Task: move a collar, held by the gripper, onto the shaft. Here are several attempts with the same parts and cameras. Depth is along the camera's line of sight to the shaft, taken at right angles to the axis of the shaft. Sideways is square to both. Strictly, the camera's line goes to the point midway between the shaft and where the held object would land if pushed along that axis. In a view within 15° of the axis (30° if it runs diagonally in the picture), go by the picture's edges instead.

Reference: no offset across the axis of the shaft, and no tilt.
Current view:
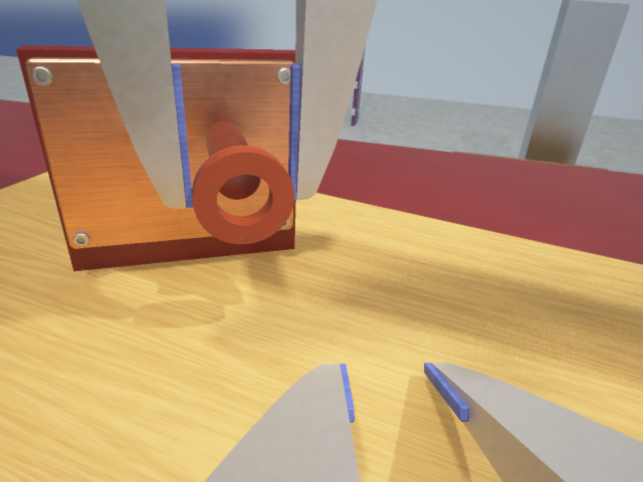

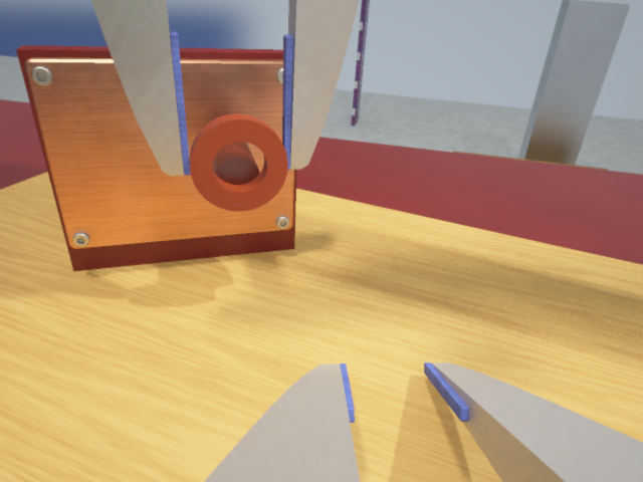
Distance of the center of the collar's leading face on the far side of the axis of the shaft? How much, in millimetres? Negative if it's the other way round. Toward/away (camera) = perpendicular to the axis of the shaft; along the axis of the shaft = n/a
-6.4

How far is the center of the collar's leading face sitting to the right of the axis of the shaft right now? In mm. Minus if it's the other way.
2.2

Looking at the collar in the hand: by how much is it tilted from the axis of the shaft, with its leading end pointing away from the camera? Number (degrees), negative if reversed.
0

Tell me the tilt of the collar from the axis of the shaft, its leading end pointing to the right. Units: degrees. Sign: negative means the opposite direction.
1

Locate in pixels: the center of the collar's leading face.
[238, 160]

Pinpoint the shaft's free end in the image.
[237, 178]

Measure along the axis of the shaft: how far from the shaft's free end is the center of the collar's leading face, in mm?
0.5 mm

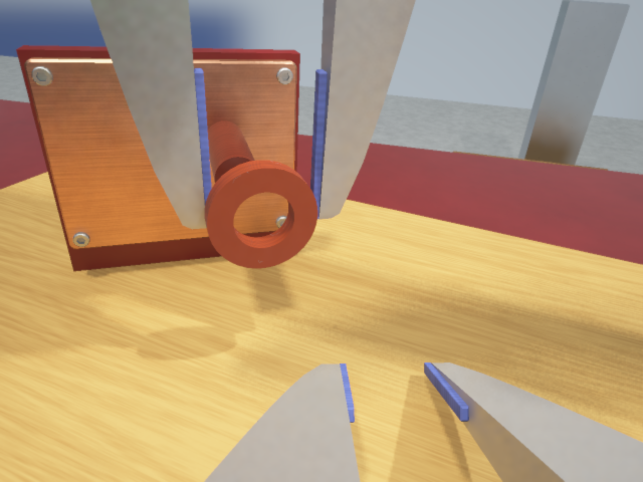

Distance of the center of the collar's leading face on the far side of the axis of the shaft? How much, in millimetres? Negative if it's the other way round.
-0.9

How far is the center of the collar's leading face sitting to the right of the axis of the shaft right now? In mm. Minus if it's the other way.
3.0

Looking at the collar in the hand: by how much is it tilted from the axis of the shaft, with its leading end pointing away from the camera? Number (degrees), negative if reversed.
-1

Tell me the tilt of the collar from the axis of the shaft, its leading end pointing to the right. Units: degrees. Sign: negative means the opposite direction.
-3

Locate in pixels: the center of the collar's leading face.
[259, 211]

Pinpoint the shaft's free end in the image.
[237, 178]

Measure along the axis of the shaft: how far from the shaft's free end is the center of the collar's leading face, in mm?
29.6 mm

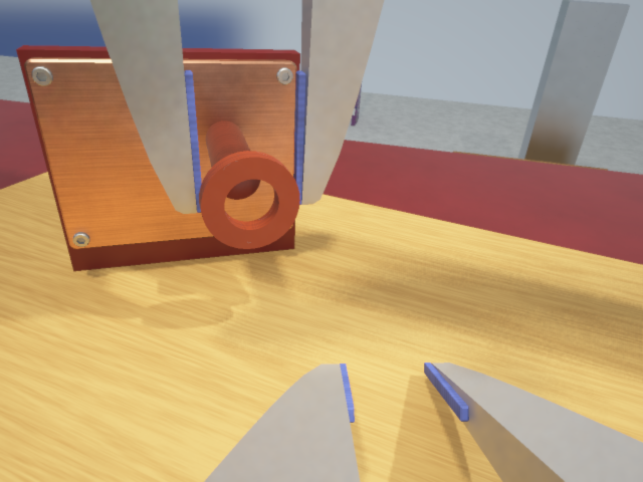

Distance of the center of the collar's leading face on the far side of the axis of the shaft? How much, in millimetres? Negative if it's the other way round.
2.5

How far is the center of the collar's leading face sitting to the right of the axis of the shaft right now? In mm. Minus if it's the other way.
1.3

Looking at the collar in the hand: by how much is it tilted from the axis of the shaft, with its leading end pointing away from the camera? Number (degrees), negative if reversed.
1

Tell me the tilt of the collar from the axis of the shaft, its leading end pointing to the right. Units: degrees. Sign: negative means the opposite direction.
-3

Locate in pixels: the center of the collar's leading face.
[248, 197]

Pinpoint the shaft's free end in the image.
[237, 178]

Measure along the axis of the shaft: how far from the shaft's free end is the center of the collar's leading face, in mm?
11.3 mm

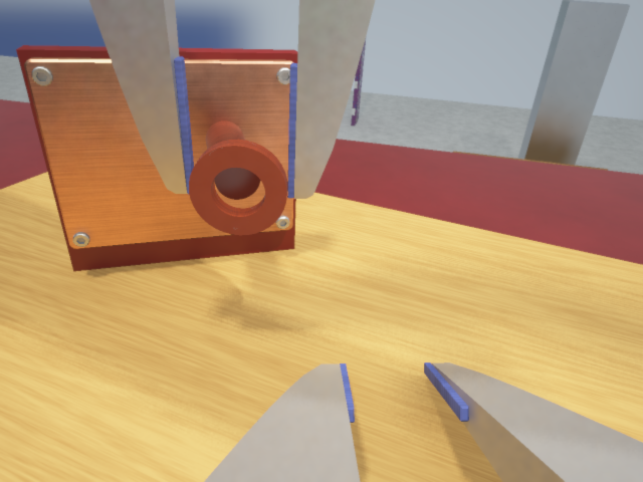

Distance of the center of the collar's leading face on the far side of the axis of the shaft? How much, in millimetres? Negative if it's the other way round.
0.1

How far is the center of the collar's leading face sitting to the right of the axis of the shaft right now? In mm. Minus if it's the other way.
0.3

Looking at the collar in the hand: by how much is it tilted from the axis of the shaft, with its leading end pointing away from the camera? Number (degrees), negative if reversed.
4

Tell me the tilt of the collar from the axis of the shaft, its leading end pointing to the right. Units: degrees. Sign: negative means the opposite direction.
15

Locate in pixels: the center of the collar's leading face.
[240, 184]

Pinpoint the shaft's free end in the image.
[237, 178]

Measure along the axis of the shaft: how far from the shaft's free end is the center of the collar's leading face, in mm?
5.3 mm

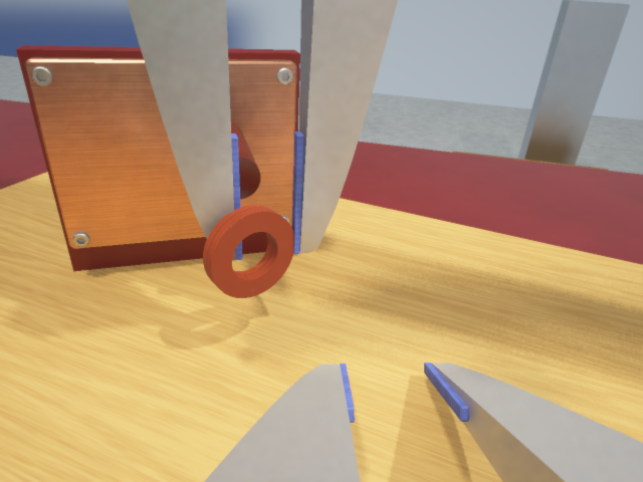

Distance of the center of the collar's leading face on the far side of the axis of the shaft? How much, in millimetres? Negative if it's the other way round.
19.2

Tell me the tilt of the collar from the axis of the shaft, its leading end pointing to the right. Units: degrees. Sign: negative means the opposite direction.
-21

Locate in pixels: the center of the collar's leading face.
[245, 248]

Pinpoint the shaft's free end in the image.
[237, 178]

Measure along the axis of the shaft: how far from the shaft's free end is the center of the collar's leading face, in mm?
14.7 mm

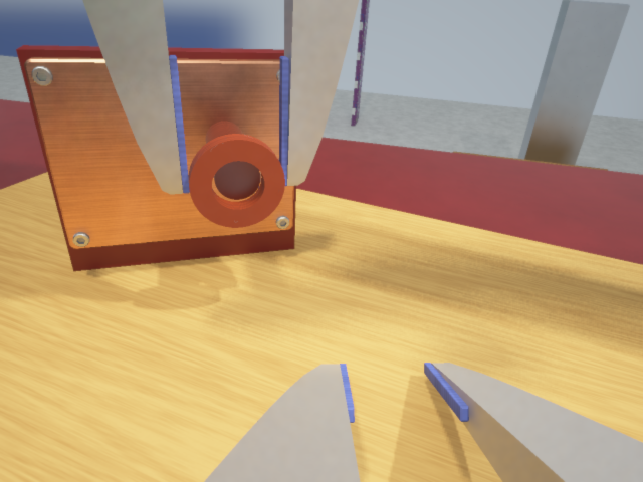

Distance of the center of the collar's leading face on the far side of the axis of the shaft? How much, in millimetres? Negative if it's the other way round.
-0.4

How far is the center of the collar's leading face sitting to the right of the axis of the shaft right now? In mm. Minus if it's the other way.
-0.5

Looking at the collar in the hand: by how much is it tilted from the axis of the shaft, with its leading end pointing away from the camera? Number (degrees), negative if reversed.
0

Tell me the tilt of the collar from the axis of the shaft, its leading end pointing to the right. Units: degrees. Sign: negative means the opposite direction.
0

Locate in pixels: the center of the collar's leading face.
[236, 178]

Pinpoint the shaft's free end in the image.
[237, 178]

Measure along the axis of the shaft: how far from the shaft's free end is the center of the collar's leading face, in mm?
0.2 mm

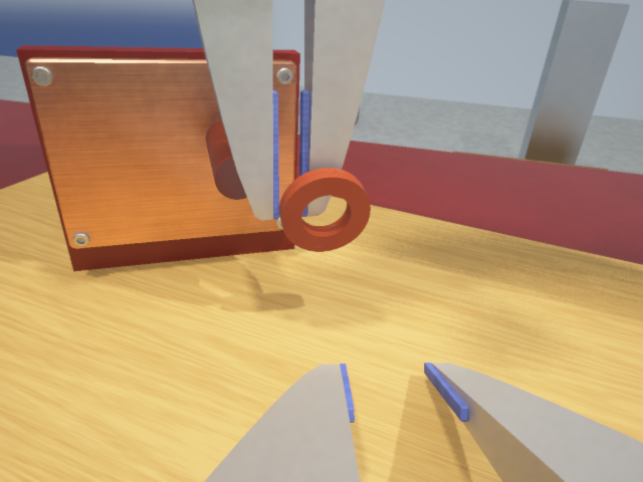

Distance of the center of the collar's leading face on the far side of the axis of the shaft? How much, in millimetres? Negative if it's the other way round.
21.0

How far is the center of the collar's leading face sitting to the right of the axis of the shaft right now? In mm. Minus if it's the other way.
22.6

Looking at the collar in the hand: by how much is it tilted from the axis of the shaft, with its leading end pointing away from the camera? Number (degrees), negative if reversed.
-6

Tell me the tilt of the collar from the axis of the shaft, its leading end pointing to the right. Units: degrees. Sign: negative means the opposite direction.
7

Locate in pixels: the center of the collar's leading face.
[322, 206]

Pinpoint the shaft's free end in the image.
[237, 178]

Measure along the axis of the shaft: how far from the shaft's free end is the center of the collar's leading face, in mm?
7.5 mm
